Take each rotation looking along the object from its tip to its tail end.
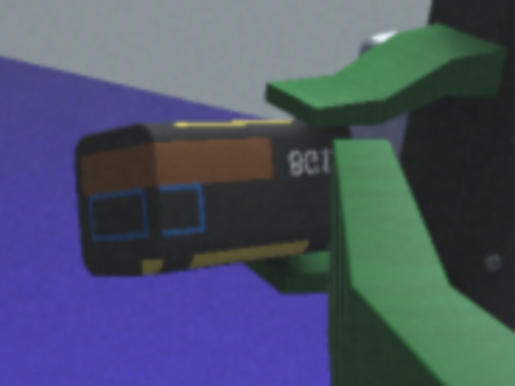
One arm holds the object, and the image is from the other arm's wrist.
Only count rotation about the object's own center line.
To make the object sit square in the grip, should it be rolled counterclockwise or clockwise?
clockwise
